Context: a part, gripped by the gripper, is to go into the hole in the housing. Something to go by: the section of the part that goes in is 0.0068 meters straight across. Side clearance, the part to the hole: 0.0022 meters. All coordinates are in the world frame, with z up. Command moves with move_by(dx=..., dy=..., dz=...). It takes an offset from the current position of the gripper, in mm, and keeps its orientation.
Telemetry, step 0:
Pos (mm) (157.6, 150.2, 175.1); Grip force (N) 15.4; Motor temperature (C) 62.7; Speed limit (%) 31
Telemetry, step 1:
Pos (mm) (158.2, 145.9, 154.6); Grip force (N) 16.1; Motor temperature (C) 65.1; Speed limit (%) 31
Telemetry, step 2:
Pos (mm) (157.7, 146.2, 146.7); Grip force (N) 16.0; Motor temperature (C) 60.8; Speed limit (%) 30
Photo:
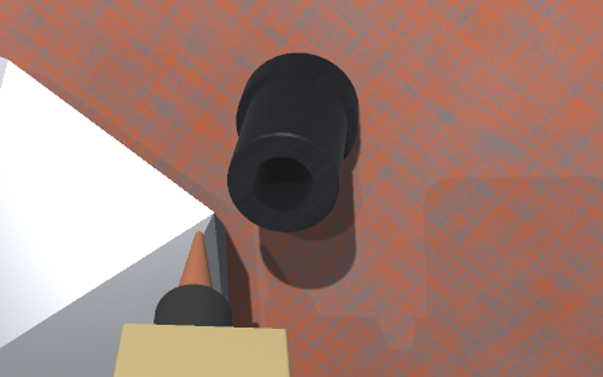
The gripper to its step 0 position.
move_by(dx=-0.1, dy=4.0, dz=28.4)

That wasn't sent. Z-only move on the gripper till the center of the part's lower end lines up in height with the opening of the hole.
move_by(dx=0.0, dy=0.0, dz=-18.7)
